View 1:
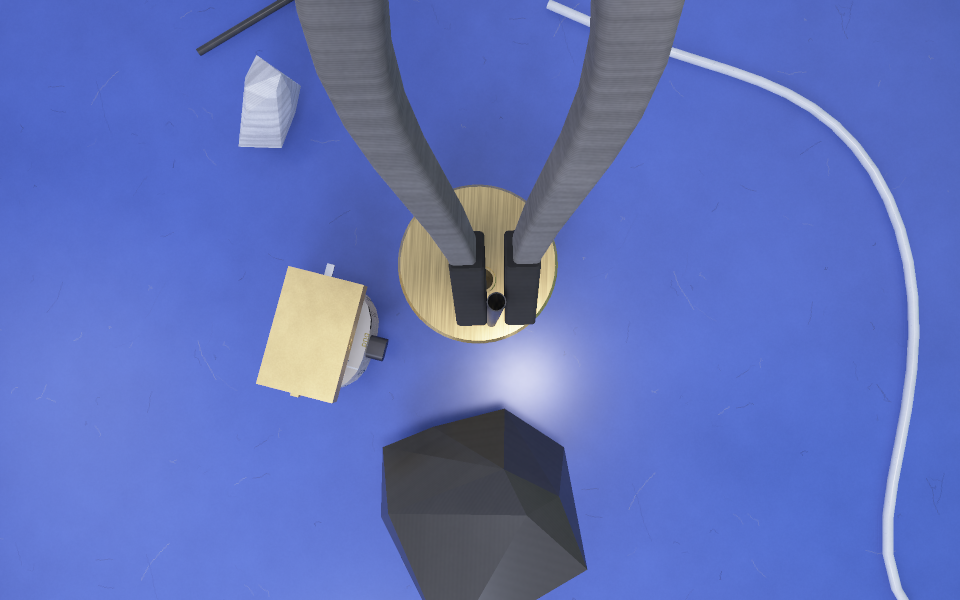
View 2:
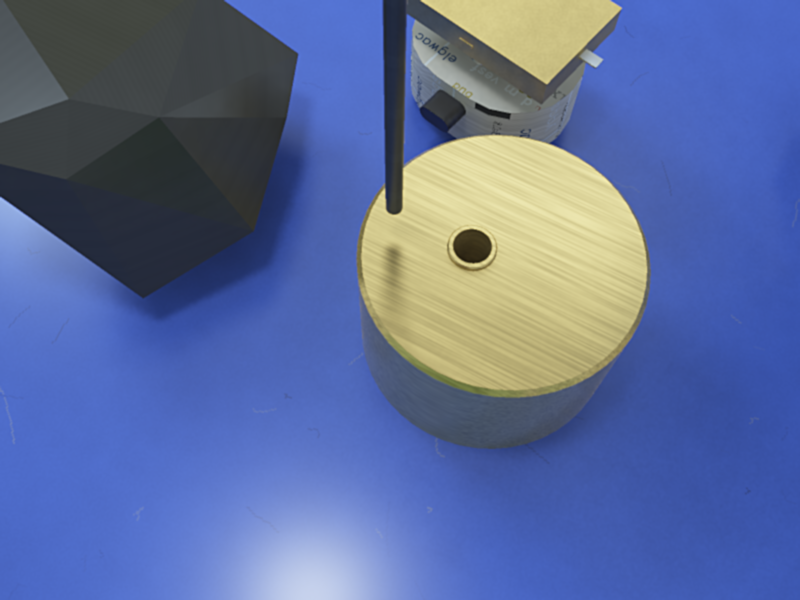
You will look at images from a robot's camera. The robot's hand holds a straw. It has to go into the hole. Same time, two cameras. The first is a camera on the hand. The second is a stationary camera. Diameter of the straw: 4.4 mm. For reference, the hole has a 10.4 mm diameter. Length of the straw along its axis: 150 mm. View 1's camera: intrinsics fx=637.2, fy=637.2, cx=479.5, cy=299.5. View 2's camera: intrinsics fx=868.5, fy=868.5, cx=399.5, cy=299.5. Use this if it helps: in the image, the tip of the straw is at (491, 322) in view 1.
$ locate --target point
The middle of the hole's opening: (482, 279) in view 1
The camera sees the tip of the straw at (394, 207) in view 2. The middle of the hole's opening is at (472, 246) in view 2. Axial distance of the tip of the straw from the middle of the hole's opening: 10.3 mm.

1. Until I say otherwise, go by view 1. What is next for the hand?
Move the straw 4.3 mm left and 20.8 mm up in the image. Then push it straight in.
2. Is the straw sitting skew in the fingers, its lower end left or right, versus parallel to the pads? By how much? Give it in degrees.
Left, 1°
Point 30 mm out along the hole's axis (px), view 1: (481, 272)
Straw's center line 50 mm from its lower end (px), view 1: (492, 318)
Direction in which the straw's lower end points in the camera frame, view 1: [0.01, 0.07, 1.00]
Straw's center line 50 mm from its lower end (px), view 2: (394, 80)
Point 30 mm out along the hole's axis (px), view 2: (483, 184)
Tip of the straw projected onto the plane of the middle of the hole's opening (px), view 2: (393, 227)
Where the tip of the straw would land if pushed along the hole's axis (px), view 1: (491, 323)
